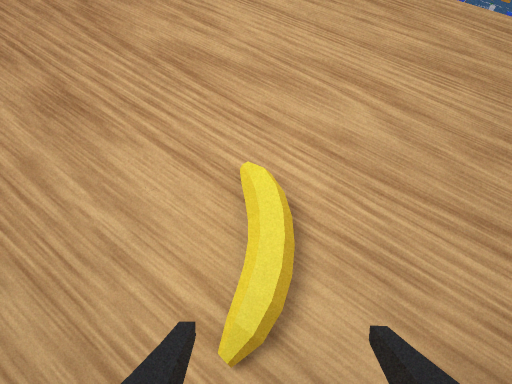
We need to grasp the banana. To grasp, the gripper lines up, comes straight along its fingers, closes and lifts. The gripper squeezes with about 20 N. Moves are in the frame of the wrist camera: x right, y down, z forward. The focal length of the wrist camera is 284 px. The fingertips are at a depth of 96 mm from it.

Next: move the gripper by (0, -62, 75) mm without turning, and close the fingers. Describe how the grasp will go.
The fingers miss it, and close on air.

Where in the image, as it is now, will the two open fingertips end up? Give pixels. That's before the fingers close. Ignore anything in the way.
(222, 165) and (320, 167)
